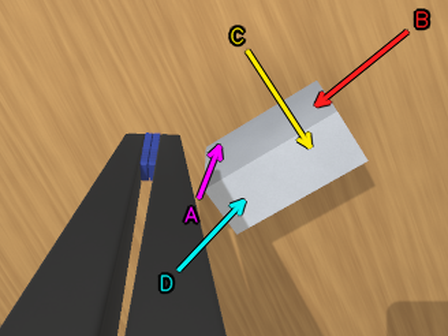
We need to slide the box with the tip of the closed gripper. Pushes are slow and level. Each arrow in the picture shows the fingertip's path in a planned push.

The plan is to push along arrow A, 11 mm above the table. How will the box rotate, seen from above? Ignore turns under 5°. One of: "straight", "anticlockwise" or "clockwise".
clockwise
